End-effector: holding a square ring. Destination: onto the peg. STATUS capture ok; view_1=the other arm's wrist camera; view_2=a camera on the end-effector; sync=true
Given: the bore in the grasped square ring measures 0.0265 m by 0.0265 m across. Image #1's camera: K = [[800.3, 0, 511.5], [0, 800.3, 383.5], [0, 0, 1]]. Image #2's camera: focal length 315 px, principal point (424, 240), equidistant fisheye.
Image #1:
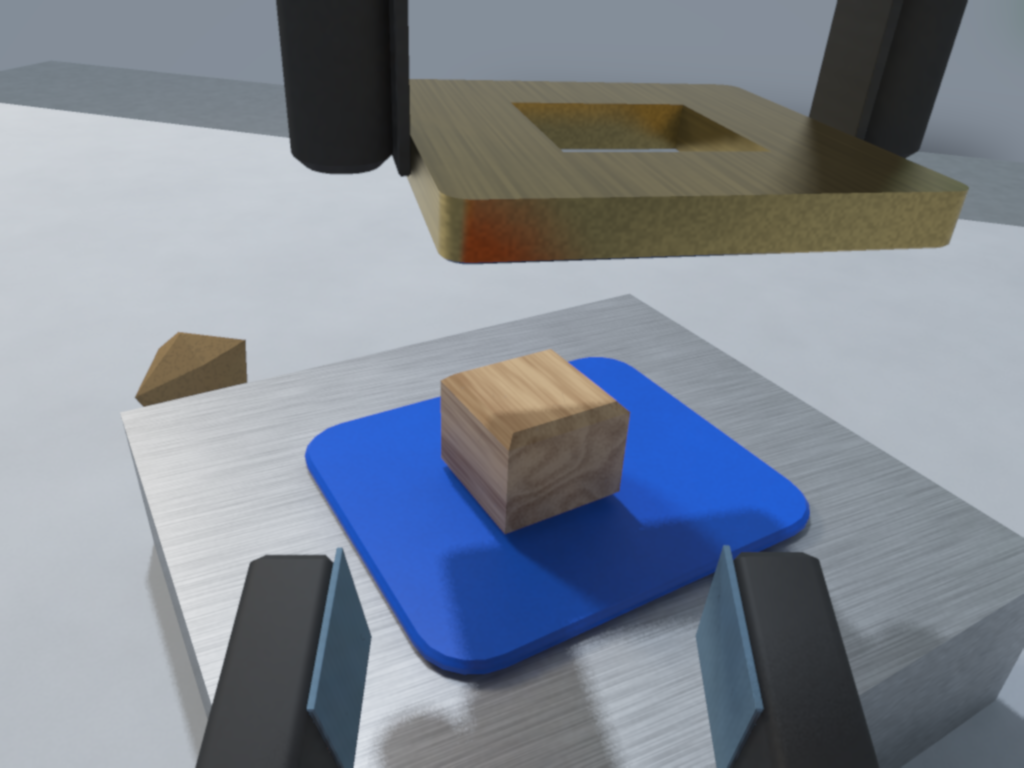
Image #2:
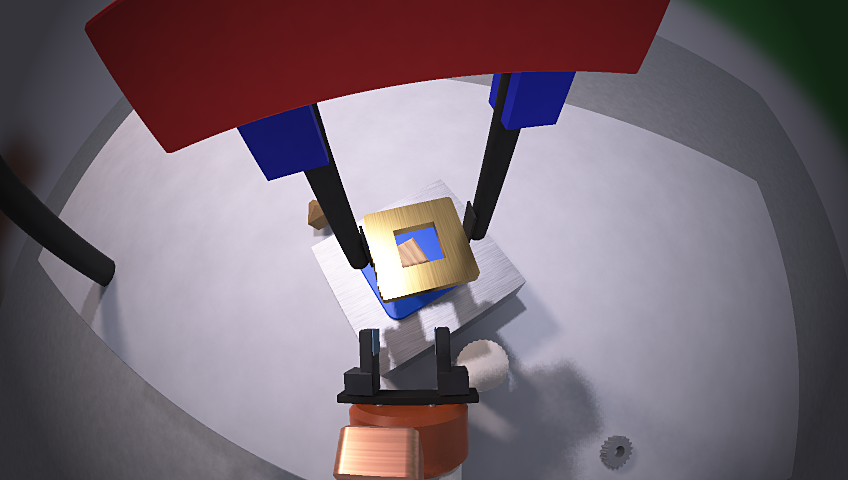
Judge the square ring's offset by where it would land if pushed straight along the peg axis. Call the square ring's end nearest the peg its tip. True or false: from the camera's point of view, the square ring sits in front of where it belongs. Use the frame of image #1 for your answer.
True

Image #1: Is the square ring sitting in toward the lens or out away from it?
in

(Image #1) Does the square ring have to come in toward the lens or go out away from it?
out

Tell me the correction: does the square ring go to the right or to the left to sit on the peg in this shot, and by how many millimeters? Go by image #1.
To the left, 11.3 millimeters
